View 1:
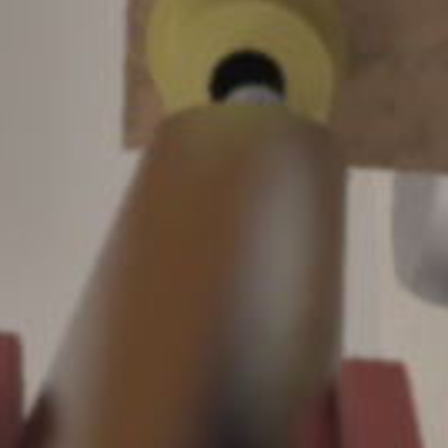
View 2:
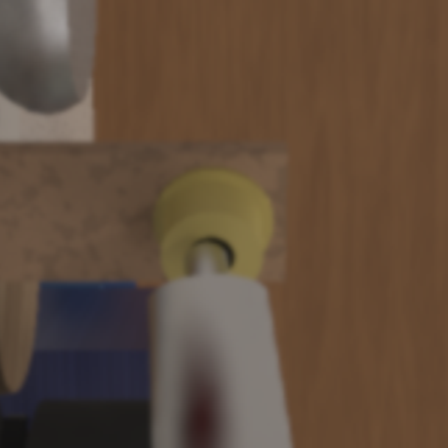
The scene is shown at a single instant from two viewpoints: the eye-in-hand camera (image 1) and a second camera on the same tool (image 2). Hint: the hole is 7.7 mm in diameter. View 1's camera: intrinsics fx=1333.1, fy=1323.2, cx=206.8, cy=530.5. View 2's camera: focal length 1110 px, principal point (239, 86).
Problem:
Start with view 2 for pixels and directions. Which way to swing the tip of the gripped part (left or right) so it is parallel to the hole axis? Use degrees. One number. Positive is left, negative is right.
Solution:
-5

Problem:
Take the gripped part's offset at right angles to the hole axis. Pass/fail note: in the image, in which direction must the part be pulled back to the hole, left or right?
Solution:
Right

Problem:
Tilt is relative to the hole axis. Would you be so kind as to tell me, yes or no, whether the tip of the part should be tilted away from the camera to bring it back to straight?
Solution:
Yes

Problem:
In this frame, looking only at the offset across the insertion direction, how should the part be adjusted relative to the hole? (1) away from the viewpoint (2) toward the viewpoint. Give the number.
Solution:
1
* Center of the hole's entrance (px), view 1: (247, 87)
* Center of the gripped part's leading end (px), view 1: (254, 122)
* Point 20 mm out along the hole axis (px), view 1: (247, 176)
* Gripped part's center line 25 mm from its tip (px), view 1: (234, 214)
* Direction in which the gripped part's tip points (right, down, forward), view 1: [0.10, -0.55, 0.83]
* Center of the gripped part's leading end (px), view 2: (205, 259)
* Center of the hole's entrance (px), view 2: (211, 257)
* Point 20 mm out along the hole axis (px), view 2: (208, 331)
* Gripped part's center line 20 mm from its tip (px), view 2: (212, 346)
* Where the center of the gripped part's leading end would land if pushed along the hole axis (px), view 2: (206, 247)
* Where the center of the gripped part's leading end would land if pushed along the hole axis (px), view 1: (254, 107)

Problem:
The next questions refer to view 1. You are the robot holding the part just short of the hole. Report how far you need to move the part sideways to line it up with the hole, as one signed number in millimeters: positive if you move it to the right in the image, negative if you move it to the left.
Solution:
-0.7 mm
